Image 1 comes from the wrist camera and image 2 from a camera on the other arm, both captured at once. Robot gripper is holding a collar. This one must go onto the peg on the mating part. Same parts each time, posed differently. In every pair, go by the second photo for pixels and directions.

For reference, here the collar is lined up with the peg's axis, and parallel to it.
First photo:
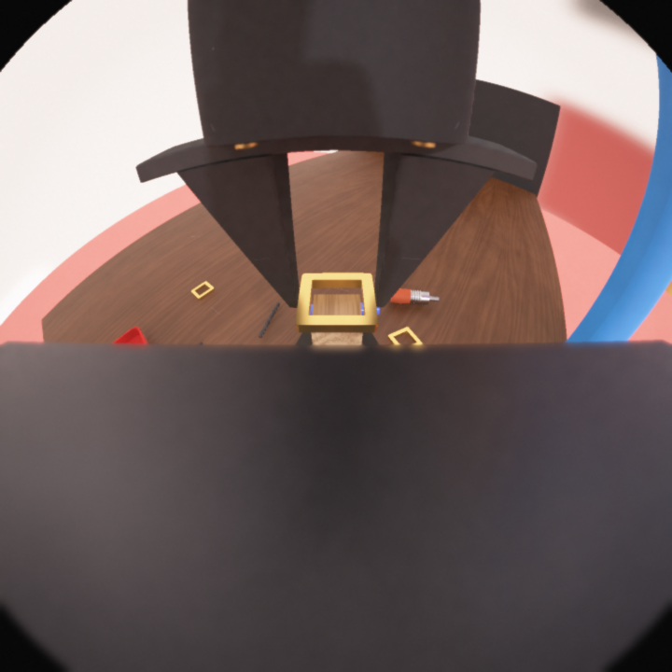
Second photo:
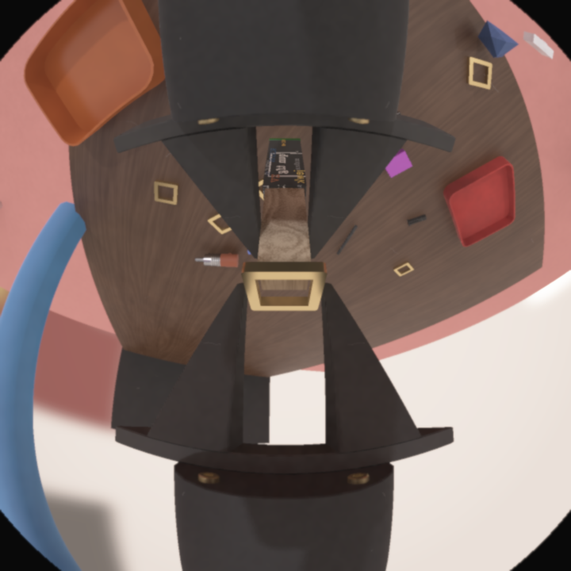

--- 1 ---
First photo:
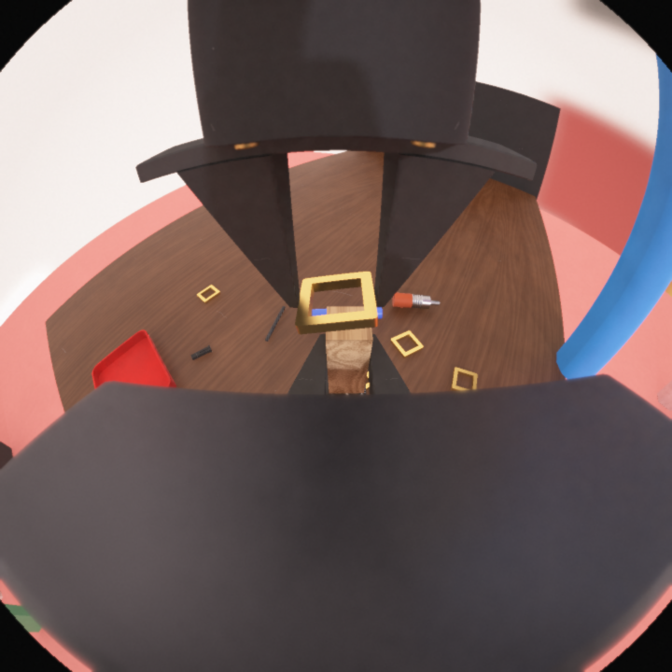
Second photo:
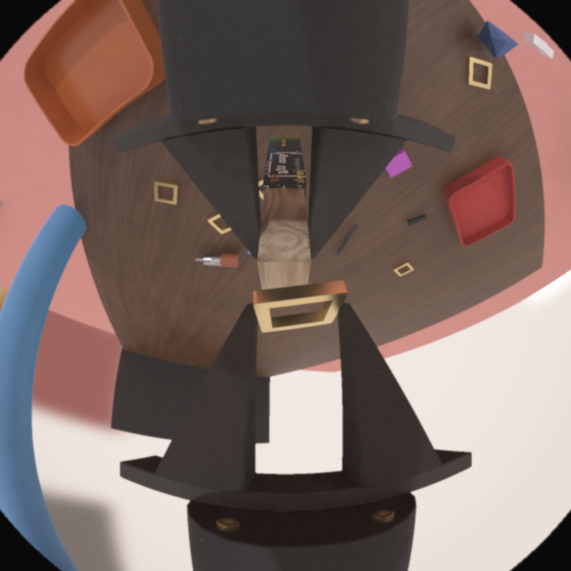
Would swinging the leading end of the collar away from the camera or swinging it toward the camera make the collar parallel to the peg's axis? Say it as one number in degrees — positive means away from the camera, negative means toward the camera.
4
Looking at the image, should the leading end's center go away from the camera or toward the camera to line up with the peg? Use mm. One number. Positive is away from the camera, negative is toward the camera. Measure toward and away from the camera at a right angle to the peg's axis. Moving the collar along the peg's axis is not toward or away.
3.3
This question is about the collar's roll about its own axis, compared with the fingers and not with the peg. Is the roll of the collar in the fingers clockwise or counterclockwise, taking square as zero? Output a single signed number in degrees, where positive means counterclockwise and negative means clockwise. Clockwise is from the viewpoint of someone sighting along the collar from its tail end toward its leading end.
0
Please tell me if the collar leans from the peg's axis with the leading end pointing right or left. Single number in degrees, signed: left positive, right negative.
8
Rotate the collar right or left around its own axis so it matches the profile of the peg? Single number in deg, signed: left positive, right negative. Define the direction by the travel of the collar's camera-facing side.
0
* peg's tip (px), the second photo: (284,277)
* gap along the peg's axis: 14.1 mm

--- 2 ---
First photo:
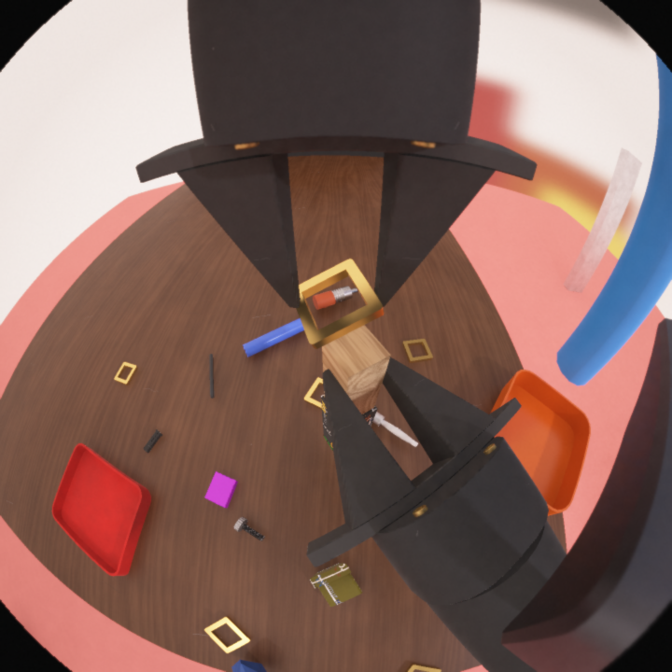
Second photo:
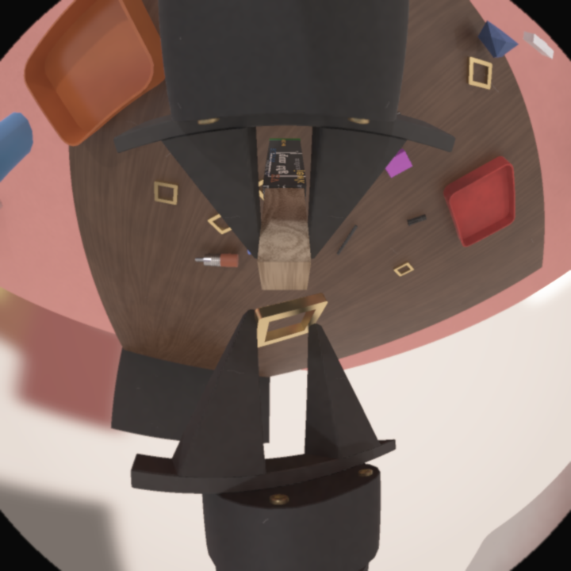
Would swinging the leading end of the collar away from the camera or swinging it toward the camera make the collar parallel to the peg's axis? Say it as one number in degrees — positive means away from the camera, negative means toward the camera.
-1
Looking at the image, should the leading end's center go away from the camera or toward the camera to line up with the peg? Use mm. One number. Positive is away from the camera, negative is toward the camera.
-15.4
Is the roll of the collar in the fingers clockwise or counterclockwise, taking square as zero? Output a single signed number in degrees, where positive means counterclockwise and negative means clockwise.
22
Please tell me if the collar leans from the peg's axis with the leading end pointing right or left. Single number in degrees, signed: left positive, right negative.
21
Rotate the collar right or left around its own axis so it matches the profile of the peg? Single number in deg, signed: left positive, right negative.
11
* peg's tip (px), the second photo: (284,277)
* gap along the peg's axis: 11.2 mm

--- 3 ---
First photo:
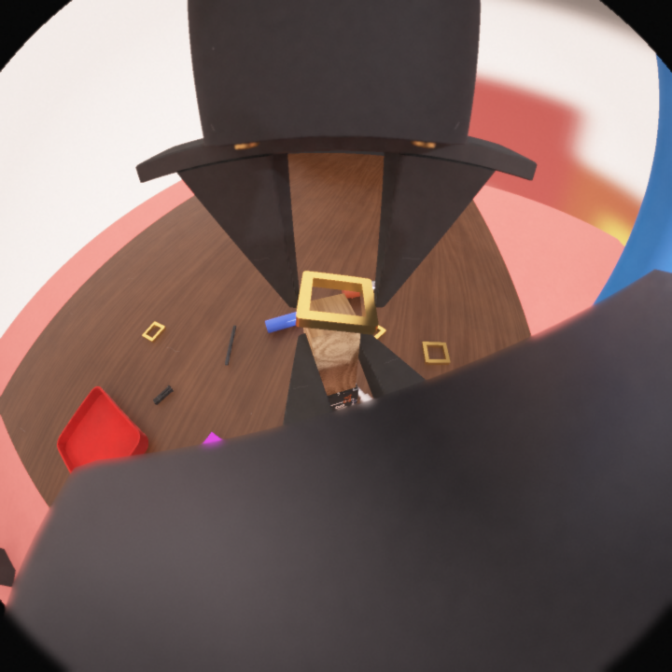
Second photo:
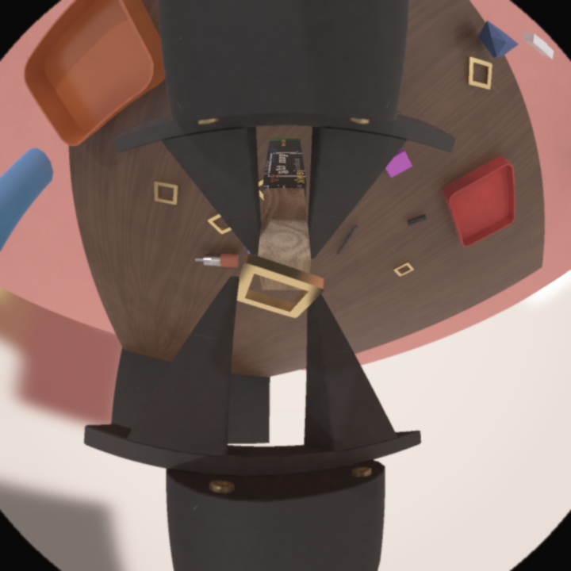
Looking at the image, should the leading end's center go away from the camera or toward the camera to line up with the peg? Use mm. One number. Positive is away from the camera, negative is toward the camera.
-0.4
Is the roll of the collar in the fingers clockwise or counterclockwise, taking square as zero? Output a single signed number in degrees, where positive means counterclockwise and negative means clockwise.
0
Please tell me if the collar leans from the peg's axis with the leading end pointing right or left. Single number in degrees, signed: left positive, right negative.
-10
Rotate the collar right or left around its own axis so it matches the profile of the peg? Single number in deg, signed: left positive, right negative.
18
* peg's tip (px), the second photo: (284,277)
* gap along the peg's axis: 3.7 mm

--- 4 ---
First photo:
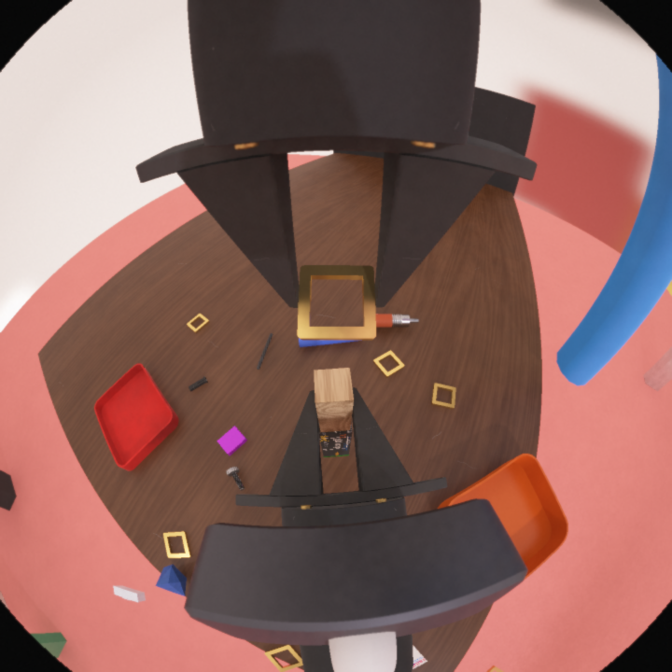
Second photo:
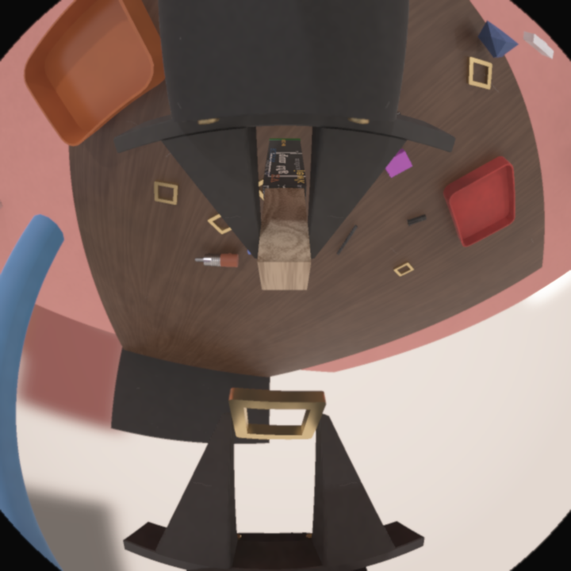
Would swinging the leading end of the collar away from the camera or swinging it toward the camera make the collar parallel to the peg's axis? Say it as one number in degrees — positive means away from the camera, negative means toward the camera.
-29
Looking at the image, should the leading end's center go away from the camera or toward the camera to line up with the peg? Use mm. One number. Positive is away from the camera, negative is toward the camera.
-7.9
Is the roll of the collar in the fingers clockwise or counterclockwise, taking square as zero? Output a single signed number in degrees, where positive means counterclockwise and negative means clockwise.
0
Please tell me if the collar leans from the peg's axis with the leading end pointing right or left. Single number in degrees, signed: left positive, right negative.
1
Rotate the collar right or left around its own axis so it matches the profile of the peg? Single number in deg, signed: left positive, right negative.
5
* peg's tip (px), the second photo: (284,277)
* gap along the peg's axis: 52.1 mm
